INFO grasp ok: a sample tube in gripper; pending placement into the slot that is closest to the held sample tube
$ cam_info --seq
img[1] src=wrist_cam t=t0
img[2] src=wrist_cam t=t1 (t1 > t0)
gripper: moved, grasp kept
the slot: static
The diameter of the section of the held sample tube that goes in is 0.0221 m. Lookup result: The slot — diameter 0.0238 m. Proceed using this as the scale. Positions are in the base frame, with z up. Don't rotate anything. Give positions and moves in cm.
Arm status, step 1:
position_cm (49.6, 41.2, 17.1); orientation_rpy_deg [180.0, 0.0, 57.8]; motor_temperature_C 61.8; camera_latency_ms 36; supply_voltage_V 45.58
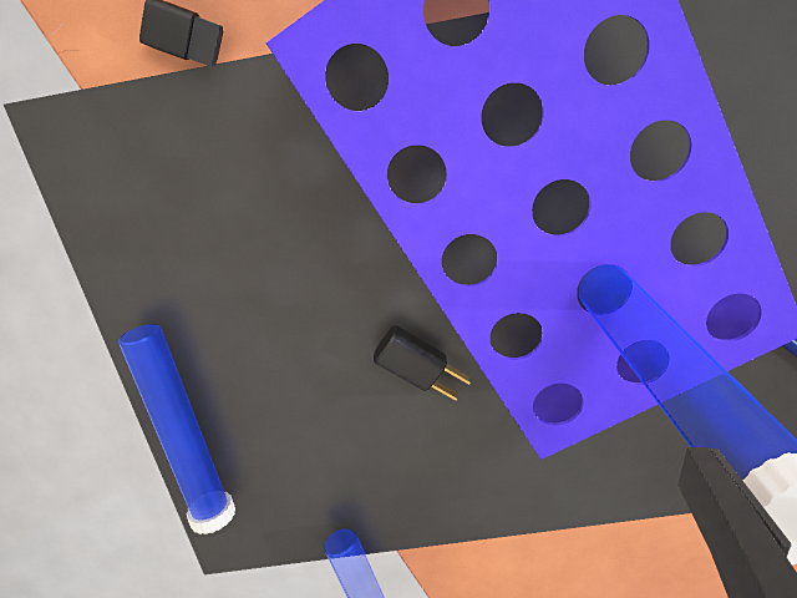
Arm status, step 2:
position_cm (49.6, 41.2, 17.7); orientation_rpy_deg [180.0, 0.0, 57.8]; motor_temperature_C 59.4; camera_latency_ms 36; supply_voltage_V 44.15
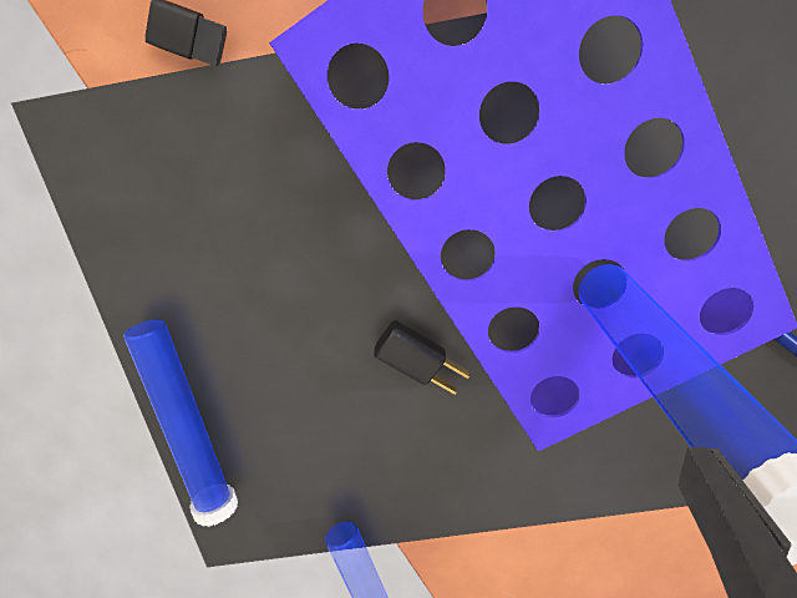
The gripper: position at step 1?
(49.6, 41.2, 17.1)
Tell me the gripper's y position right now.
41.2
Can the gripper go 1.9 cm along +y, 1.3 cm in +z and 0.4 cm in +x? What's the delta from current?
(0.4, 1.9, 1.3)
